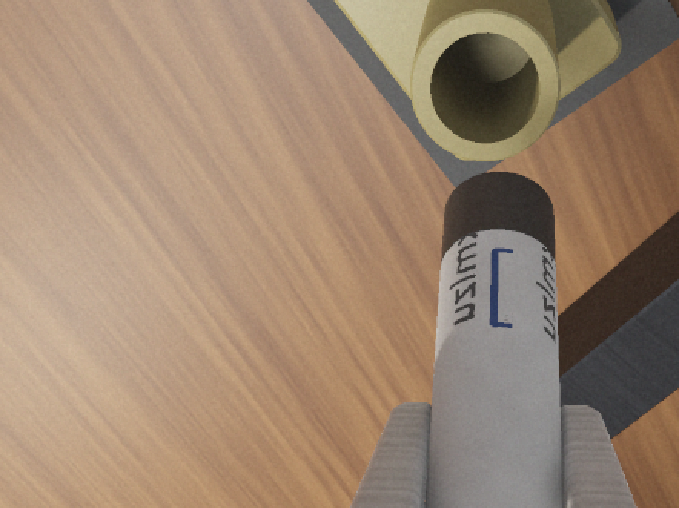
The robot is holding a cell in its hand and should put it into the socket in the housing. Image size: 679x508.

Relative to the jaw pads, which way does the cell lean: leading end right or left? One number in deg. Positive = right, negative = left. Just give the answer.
0
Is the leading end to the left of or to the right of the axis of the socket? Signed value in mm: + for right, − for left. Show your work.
Leading end at (499, 213), socket at (485, 89)
Gap along the axis ≈ 27.4 mm
Pushed straight in, it lands at (500, 134)
Its miss has a component of 17.5 px right
Scale that way ≈ 6.64 px/mm
Offset = 17.5 / 6.64 = 2.6 mm
So: 2.6
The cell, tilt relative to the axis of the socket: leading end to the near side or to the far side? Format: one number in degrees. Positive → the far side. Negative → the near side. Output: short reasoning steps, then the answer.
If it were straight, the cell would be seen about 25° from end-on
It's seen about 41° from end-on
Its rear end leans 41 - 25 = 16° to the far side, so its leading end points to the near side
So: -16
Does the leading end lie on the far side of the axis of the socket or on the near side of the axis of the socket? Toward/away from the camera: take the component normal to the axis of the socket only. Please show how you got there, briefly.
Leading end at (499, 213), socket at (485, 89)
Gap along the axis ≈ 27.4 mm
Pushed straight in, it lands at (500, 134)
Its miss has a component of 44.1 px to the far side
Scale that way ≈ 6.6 px/mm
Offset = 44.1 / 6.6 = 6.7 mm
So: Far side
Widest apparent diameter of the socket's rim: 111 px
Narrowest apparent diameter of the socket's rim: 109 px
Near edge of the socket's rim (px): (486, 32)
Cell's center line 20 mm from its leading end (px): (497, 327)
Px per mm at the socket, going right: 6.7
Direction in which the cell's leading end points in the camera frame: [0.03, -0.81, 0.58]
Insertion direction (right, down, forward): [0.03, -0.63, 0.78]
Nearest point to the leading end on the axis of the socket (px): (480, 163)
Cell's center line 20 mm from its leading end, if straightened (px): (497, 290)
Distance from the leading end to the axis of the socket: 7.2 mm
